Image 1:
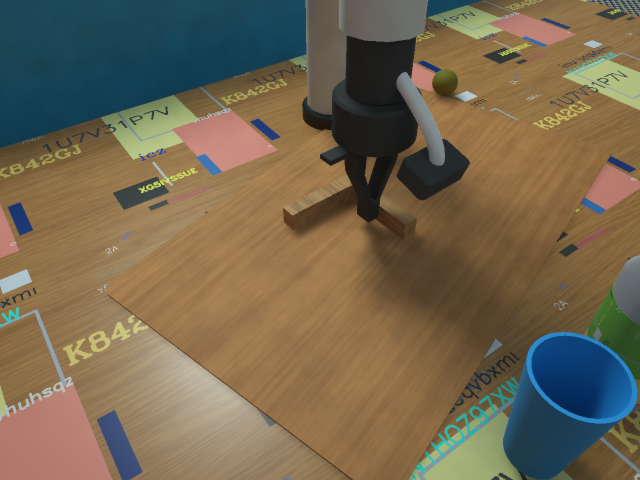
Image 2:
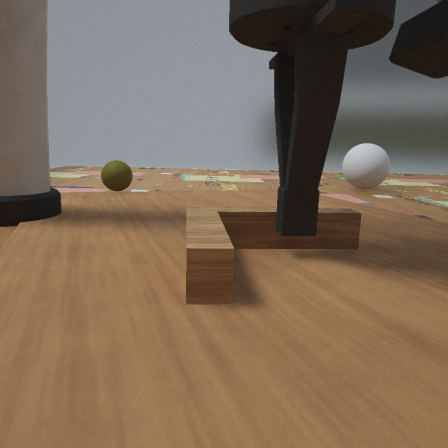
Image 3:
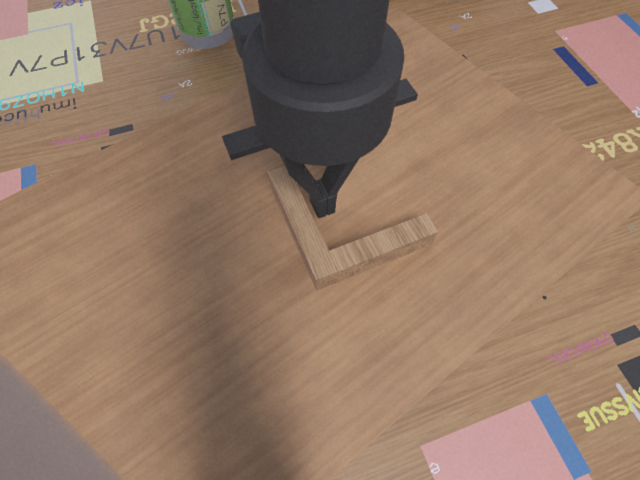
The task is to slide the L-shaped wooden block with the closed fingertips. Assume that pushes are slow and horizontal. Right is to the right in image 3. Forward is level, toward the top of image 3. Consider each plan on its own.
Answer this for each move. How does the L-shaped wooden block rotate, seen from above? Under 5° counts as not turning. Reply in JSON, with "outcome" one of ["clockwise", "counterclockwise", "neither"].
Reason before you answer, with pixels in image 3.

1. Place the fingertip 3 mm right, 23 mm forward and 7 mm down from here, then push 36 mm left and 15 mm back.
Center of mass: (336, 235)
Path: (325, 188) to (283, 203)
Looking along the push, its line passes 50 mm right of the center of mass.
Pushing on the right turns it counterclockwise.
Answer: {"outcome": "counterclockwise"}

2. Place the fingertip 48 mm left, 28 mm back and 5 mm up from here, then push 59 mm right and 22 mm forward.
Center of mass: (336, 235)
Path: (263, 232) to (335, 209)
Looking along the push, its line passes 20 mm left of the center of mass.
Pushing on the left turns it clockwise.
Answer: {"outcome": "clockwise"}

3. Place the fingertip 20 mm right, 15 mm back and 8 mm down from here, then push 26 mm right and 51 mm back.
Center of mass: (336, 235)
Path: (345, 226) to (380, 282)
Looking along the push, its line passes 13 mm left of the center of mass.
Pushing on the left turns it clockwise.
Answer: {"outcome": "clockwise"}

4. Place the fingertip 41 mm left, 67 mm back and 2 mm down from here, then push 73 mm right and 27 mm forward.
Center of mass: (336, 235)
Path: (269, 280) to (361, 249)
Looking along the push, its line passes 19 mm right of the center of mass.
Pushing on the right turns it counterclockwise.
Answer: {"outcome": "counterclockwise"}

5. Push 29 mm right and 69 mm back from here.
Center of mass: (336, 235)
Path: (322, 206) to (360, 282)
The line of the push goes through the center of mass.
That leaves almost no lever to turn it.
Answer: {"outcome": "neither"}

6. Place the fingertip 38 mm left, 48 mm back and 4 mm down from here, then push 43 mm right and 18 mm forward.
Center of mass: (336, 235)
Path: (275, 259) to (328, 239)
The line of the push goes through the center of mass.
That leaves almost no lever to turn it.
Answer: {"outcome": "neither"}

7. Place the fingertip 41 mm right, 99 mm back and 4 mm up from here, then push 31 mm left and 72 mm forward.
Center of mass: (336, 235)
Path: (379, 318) to (335, 231)
Looking along the push, its line passes 1 mm left of the center of mass.
That leaves almost no lever to turn it.
Answer: {"outcome": "neither"}

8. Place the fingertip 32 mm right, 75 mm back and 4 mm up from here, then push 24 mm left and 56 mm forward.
Center of mass: (336, 235)
Path: (364, 287) to (332, 222)
The line of the push goes through the center of mass.
That leaves almost no lever to turn it.
Answer: {"outcome": "neither"}
